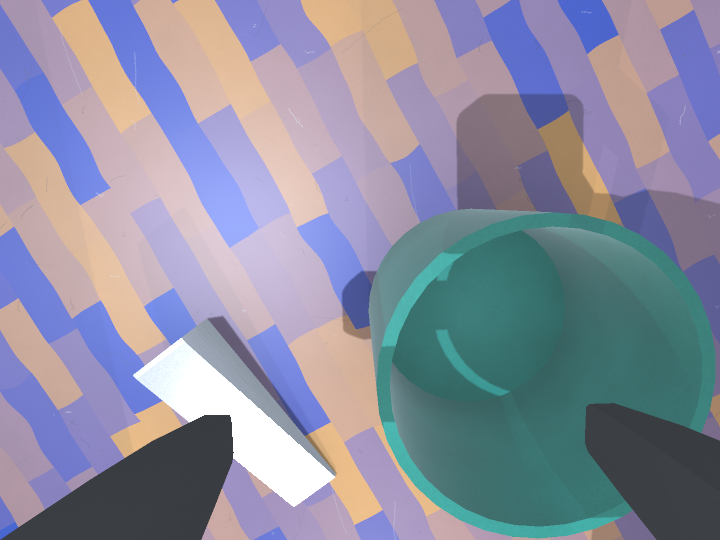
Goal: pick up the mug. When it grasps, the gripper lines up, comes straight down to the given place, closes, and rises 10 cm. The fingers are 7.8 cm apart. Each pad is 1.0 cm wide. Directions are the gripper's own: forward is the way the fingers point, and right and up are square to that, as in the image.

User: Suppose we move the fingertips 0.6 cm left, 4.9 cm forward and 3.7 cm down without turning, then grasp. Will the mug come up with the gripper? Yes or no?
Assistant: No

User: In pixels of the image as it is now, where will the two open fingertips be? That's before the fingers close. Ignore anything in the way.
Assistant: (259, 471) and (494, 464)

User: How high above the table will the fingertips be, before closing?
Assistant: 5.6 cm
